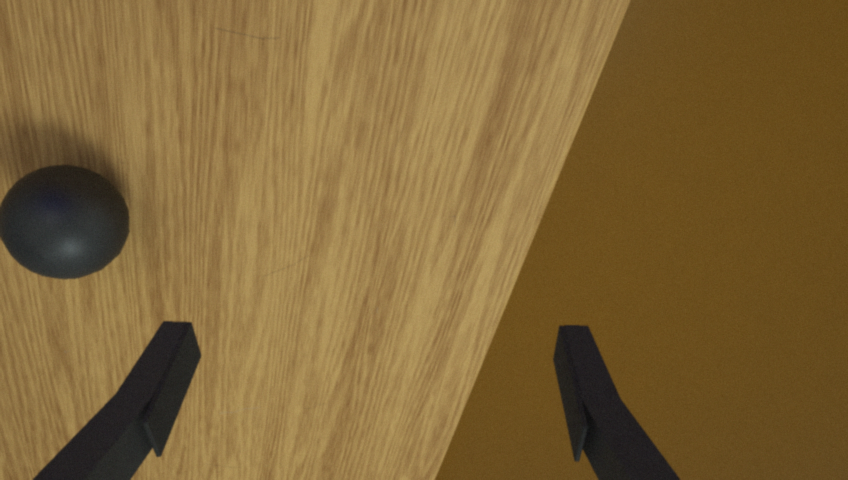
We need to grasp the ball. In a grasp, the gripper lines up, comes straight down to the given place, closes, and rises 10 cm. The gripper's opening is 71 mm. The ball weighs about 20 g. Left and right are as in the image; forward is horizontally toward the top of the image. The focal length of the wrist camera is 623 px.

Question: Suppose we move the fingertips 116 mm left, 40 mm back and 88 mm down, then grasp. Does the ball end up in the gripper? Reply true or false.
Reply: true
